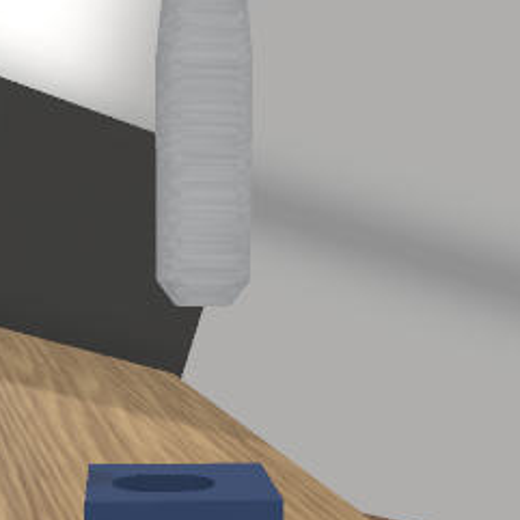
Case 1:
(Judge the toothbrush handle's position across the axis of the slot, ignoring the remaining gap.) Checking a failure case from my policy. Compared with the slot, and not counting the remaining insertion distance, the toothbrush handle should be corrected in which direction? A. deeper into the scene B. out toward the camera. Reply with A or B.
B
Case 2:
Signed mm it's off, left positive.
-6.1 mm
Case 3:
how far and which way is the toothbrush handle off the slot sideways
6.1 mm right
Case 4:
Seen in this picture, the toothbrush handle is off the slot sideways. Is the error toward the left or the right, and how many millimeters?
Toward the right, 6.1 mm
